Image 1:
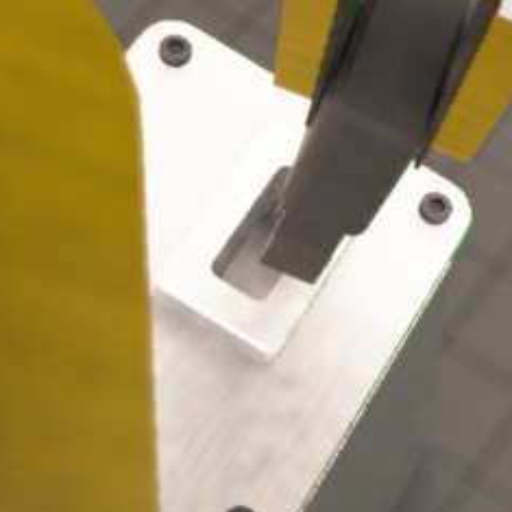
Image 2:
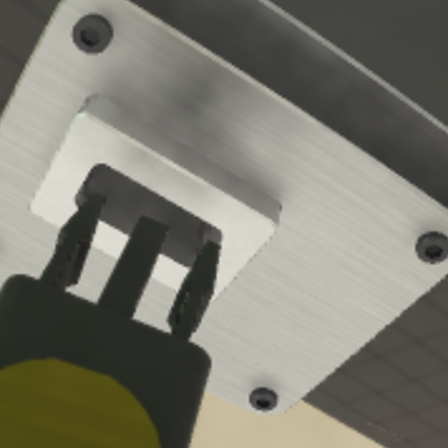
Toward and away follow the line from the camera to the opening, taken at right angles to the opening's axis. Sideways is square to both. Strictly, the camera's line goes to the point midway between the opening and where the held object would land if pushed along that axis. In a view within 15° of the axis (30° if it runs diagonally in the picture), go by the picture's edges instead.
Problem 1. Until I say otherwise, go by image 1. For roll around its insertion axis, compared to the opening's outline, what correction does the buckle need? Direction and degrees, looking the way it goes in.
Clockwise 12°

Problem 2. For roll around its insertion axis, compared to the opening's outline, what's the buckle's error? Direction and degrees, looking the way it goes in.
Counterclockwise 12°

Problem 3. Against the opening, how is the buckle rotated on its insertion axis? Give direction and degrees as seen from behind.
Anticlockwise 12°

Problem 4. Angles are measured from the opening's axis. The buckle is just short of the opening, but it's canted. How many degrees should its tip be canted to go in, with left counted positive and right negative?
-4°

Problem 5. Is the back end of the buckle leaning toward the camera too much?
No

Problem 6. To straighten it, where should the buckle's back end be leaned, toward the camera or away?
It should be leaned toward the camera.

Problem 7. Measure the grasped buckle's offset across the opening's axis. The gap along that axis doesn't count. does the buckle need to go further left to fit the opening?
yes

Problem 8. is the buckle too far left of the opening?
no

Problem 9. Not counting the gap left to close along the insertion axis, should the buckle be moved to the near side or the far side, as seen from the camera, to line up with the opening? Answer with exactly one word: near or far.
far
